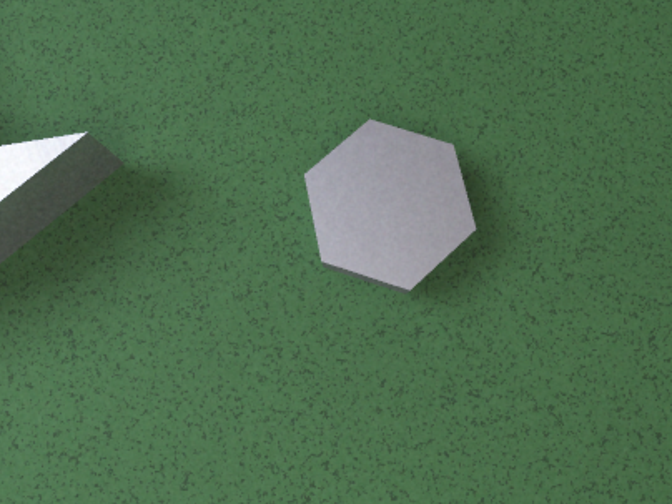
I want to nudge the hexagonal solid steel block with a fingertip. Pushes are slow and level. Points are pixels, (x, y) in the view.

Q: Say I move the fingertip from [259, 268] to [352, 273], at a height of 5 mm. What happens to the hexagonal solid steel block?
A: It slides, and turns counterclockwise by about 20° (seen from above).
